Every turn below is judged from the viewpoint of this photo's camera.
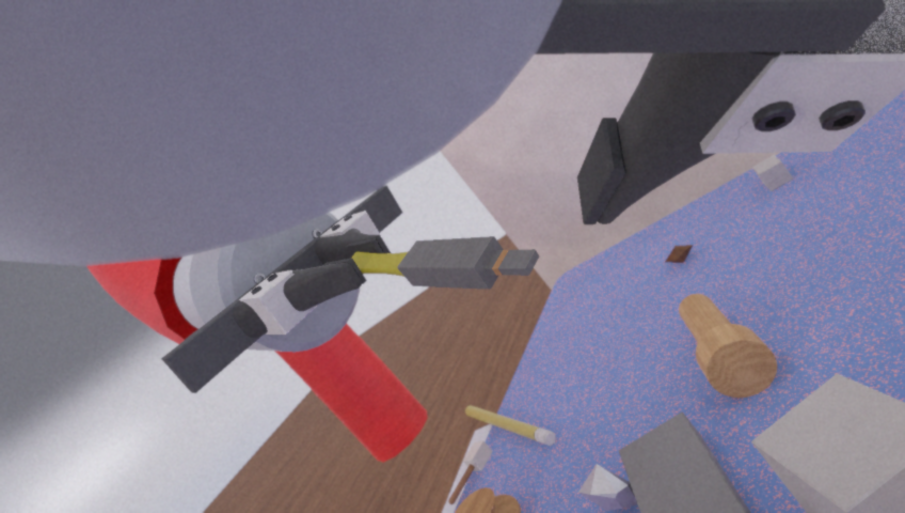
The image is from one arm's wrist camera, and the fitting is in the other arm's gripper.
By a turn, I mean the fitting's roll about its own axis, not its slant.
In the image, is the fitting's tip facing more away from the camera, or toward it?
Toward
